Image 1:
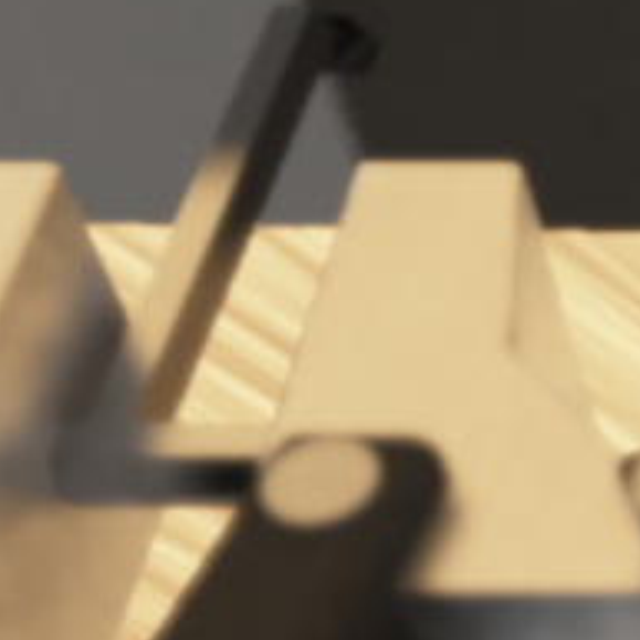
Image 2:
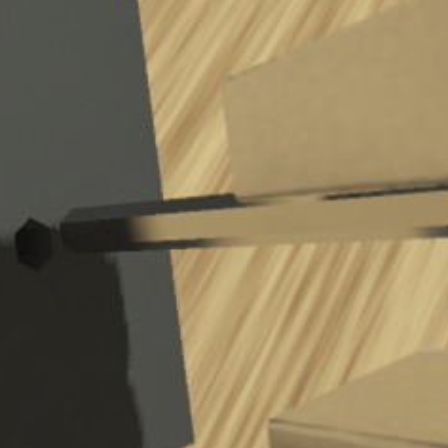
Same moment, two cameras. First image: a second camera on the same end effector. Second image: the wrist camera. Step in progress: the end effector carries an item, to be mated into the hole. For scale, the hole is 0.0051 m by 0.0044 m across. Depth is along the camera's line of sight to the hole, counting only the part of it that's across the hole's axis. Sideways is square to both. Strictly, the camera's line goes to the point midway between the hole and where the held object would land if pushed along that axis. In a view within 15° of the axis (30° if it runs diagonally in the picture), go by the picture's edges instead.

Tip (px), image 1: [301, 29]
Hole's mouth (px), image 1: [336, 45]
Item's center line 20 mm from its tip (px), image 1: [198, 267]
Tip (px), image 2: [72, 231]
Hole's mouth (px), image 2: [34, 244]
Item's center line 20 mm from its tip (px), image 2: [272, 217]
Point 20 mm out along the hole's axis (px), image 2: [216, 235]
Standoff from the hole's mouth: 2.2 mm
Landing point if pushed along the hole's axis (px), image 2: [56, 232]
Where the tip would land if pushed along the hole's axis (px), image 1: [311, 4]
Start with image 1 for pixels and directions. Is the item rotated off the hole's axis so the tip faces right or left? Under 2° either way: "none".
none
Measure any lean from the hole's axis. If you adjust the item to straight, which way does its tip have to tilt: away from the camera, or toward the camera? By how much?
Toward the camera, 1.8 degrees
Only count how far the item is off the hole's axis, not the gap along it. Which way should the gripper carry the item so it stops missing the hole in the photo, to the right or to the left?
It should carry it to the right.
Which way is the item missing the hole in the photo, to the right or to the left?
It's missing it to the left.
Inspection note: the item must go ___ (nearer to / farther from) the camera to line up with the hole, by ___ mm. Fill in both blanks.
Farther from, 2.2 mm
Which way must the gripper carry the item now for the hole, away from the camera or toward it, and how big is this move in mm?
Away from the camera, 2.2 mm.
